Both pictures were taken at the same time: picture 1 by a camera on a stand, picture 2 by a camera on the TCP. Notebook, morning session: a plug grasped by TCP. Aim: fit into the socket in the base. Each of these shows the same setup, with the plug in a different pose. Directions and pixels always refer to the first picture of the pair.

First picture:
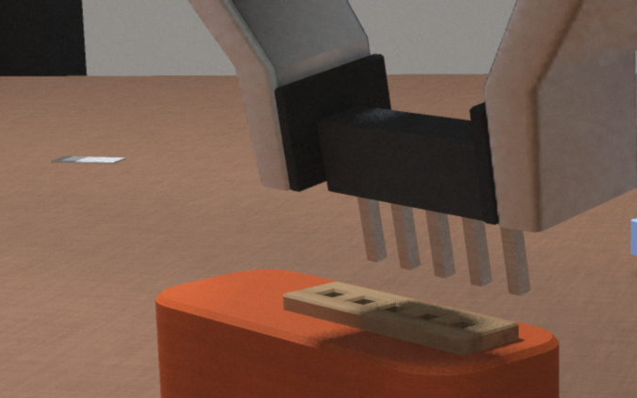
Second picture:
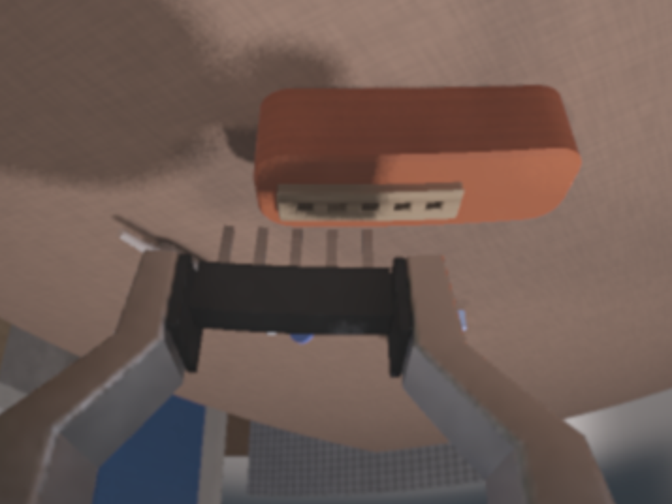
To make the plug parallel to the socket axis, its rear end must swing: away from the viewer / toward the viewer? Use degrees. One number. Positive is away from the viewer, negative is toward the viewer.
8.3
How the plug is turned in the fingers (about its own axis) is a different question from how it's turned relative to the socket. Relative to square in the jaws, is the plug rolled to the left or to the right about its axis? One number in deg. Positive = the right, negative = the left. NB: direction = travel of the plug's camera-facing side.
-0.1
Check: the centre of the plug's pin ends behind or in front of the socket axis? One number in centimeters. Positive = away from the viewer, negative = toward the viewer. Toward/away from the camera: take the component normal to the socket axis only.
-1.60
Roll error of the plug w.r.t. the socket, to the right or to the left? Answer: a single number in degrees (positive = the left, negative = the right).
0.0
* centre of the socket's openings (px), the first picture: (395, 307)

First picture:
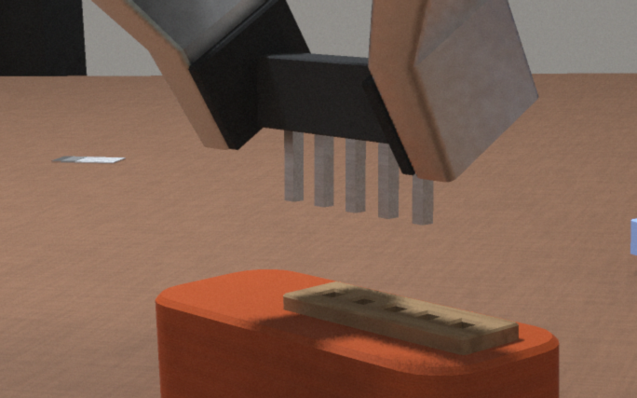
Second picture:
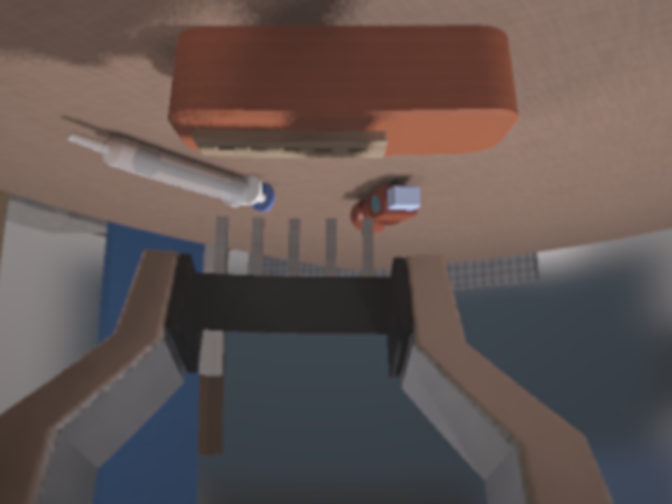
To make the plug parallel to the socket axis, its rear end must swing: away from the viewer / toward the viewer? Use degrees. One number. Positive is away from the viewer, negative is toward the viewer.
-1.3
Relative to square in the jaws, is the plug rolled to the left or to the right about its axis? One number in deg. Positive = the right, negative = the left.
0.0
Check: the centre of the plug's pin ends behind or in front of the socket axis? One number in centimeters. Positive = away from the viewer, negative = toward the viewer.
-0.36
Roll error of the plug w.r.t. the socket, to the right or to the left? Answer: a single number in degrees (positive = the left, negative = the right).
0.0
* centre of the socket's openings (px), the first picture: (395, 307)

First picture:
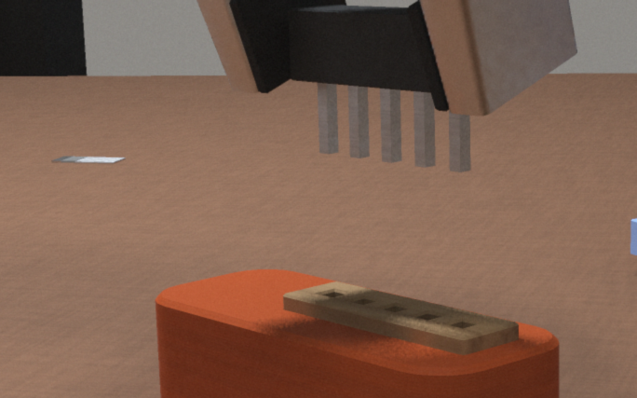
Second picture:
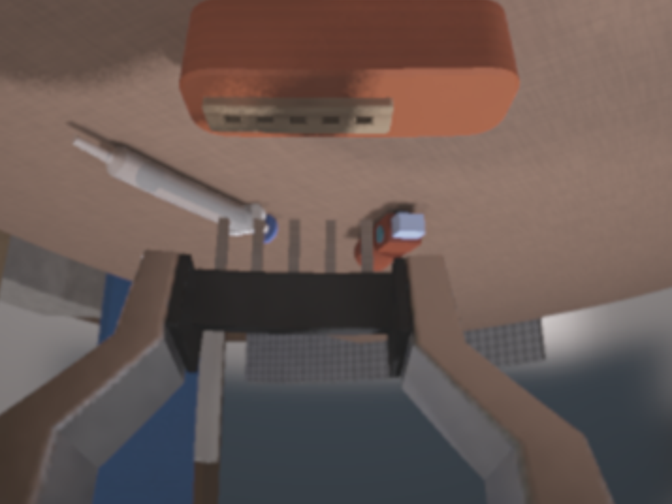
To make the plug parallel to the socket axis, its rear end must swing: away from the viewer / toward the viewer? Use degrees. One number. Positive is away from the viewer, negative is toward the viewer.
0.0
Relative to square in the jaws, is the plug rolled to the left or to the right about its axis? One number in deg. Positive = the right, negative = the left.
0.0
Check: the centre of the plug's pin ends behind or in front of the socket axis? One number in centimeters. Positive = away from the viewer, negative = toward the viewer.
0.00
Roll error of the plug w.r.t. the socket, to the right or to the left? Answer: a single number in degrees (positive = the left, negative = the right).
0.0
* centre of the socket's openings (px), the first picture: (395, 307)

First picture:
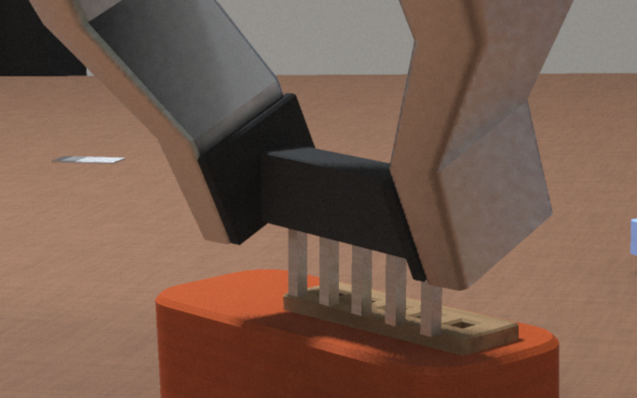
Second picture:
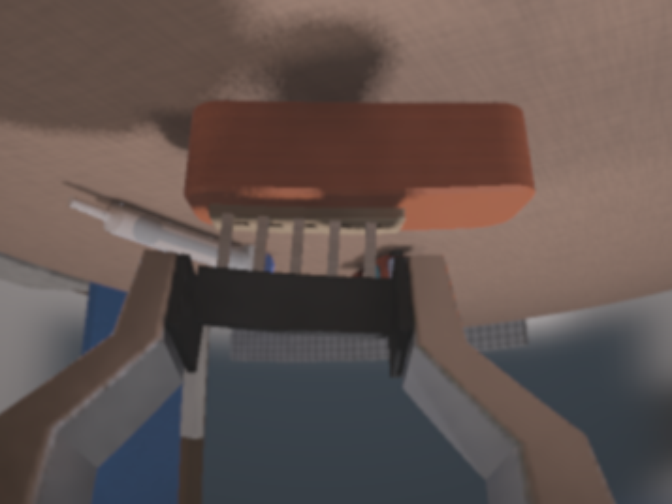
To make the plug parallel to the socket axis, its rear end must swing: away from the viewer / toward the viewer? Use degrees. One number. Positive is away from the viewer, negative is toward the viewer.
2.2
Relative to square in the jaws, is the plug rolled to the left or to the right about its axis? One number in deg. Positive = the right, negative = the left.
0.0
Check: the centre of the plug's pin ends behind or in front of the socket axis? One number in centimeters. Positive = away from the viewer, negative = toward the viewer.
-0.76
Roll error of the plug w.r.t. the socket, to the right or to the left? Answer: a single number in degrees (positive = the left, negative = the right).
-1.6
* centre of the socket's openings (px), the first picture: (395, 307)

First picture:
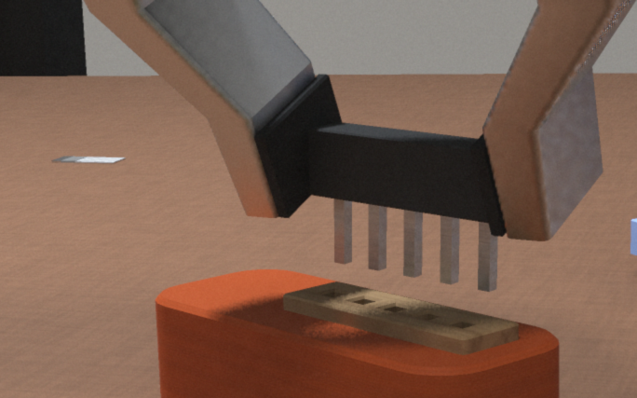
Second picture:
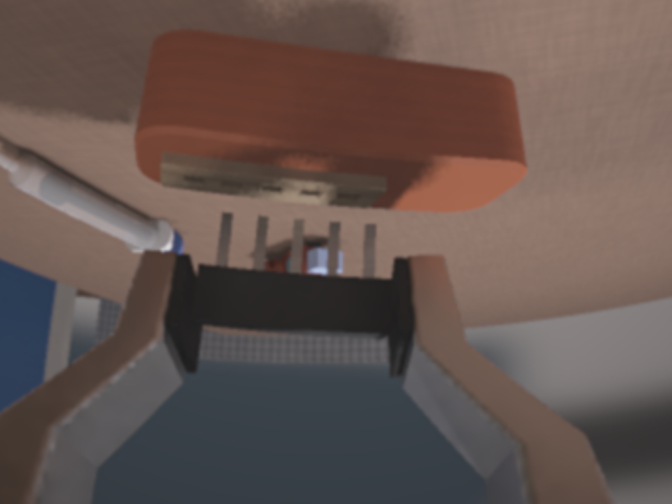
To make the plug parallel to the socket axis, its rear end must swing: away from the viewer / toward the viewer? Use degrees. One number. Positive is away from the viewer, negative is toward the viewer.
1.5
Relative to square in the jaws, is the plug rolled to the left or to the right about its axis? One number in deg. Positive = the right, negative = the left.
-4.6
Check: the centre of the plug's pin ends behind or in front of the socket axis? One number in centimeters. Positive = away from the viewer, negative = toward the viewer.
1.47
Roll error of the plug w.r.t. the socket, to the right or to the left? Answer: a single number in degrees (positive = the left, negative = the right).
-9.6
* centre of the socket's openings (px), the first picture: (395, 307)
